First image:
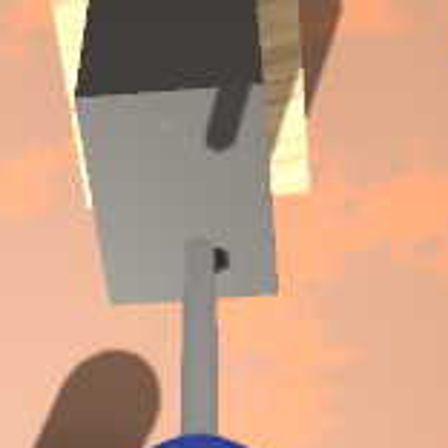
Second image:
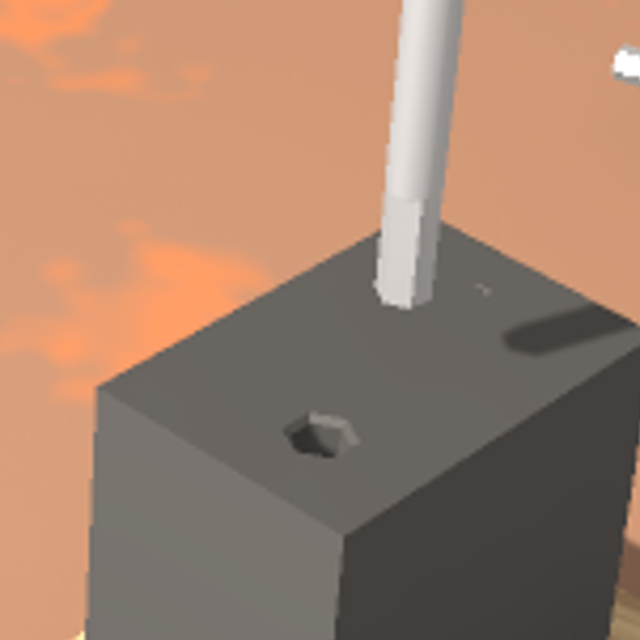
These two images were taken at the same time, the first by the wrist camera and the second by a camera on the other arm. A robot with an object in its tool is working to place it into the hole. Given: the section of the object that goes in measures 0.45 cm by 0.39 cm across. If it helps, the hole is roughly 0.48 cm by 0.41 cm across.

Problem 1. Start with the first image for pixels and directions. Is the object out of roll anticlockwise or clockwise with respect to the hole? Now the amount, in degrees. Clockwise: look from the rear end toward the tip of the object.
Clockwise, 5°

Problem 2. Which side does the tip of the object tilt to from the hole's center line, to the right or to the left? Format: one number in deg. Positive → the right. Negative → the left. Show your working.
Tip at x=199, y=245
30 mm back along its center line: x=199, y=407
If it were straight, that would be at x=199, y=407
The difference has a component of 0.4 px to the left
At about 8.5 px/mm, that's 0.4 / 8.5 = 0.0 mm
Its rear end leans asin(0.0 / 30) = 0° that way
Answer: 0

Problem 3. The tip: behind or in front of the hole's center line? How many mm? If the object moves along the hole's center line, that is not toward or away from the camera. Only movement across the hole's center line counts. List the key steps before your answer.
The first image: tip at x=199, y=245, hole at x=212, y=259
The second image: tip at x=403, y=295, hole at x=321, y=435
Let g be the gap along the axis, d the offset away from the first image's camera, and s the offset to the right in the first image
s ≈ -1.7 mm
In the first image it looks -2.0 mm out along the axis: 0.66 g + 0.75 d + 0.01 s = -2.0
In the second image it looks 11.2 mm out along the axis: 0.81 g - 0.43 d - 0.4 s = 11.2
Solving: g = 7.9 mm, d = -9.6 mm
Answer: In front, 9.6 mm

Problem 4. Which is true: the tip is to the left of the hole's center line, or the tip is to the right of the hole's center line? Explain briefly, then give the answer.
Tip at x=199, y=245, hole at x=212, y=259
Gap along the axis ≈ 7.9 mm
Pushed straight in, it lands at x=199, y=209
Its miss has a component of 11.9 px to the left
Scale that way ≈ 6.99 px/mm
Offset = 11.9 / 6.99 = 1.7 mm
Answer: Left

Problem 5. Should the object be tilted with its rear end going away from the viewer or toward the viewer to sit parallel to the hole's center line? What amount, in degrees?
0°
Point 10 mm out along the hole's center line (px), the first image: x=212, y=306
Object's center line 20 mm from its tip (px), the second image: x=426, y=69
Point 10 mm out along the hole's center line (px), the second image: x=331, y=326
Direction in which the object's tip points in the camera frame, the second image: [-0.09, 0.85, 0.51]
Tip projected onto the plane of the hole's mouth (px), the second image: x=394, y=379

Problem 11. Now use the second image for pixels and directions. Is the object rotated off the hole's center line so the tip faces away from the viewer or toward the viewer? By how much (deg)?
0°
